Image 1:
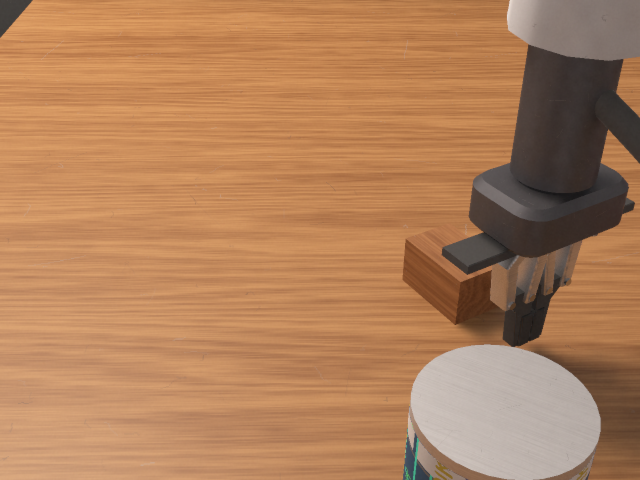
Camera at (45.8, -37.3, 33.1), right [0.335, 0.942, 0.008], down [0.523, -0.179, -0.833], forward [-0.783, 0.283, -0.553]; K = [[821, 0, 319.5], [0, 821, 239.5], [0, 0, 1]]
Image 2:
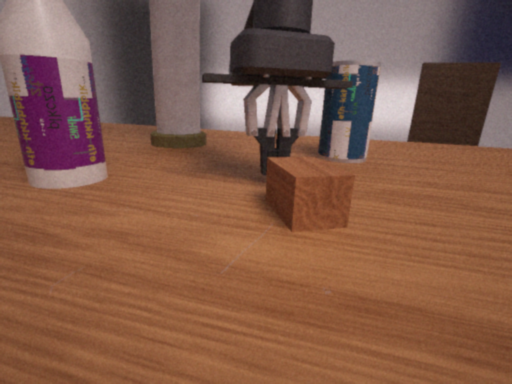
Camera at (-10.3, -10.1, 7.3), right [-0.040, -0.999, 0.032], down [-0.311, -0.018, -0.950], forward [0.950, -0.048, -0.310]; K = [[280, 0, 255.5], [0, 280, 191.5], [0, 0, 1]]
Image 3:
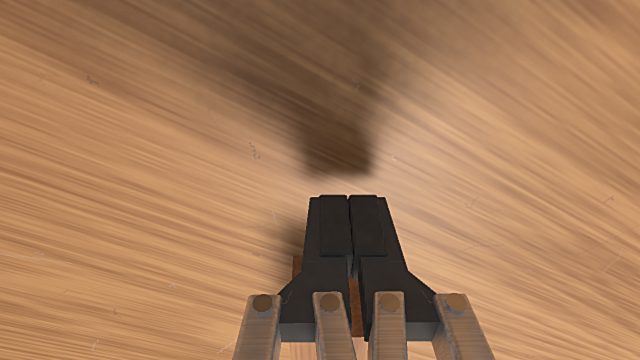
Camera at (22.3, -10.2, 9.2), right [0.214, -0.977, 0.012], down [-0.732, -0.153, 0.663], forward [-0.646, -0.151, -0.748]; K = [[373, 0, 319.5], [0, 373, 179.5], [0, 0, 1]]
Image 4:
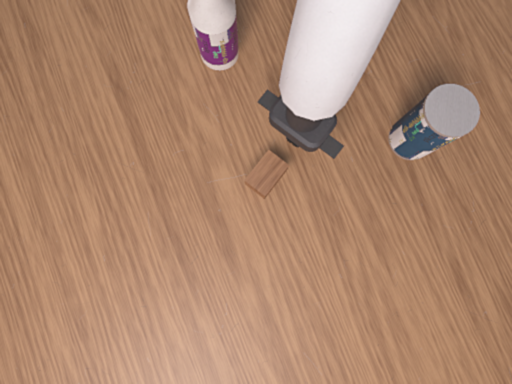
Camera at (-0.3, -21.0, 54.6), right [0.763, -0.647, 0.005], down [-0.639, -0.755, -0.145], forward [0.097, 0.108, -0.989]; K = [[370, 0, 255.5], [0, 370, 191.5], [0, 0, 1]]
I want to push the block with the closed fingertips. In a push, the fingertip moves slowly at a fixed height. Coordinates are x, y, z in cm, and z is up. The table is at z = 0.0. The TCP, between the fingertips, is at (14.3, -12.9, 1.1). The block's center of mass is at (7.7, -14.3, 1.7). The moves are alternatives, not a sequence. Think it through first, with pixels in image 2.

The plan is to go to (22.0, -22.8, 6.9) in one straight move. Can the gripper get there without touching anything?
Path of the gripper's tip: (274, 173) to (356, 108)
Height above the table: 1.1 cm to 6.9 cm
Nothing is in the way.
Answer: Yes

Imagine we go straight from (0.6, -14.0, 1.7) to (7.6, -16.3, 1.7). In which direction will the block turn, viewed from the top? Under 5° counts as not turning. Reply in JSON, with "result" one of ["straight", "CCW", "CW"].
Center of mass: (304, 189)
Path: (330, 238) to (333, 190)
Looking along the push, its line passes 1.9 cm right of the center of mass.
Pushing on the right turns it counterclockwise.
Answer: {"result": "CCW"}

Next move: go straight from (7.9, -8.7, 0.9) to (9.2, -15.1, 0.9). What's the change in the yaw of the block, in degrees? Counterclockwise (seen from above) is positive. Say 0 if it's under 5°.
Center of mass: (304, 189)
Path: (222, 199) to (309, 194)
Looking along the push, its line passes 1.3 cm left of the center of mass.
Pushing on the left turns it clockwise.
Answer: -56

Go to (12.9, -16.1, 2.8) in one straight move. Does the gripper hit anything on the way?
Path of the gripper's tip: (274, 173) to (313, 159)
Height above the table: 1.1 cm to 2.8 cm
Nothing is in the way.
Answer: No

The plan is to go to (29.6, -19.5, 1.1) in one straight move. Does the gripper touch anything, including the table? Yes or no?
Path of the gripper's tip: (274, 173) to (308, 148)
Height above the table: 1.1 cm to 1.1 cm
After 9.7 cm, the body of the gripper hits the can at (346, 88).
Answer: Yes
